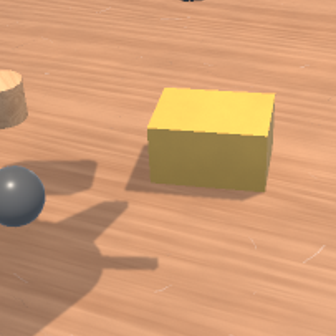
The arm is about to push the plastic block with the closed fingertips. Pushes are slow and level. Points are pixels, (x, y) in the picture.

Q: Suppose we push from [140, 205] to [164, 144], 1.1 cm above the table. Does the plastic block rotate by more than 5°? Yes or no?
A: Yes
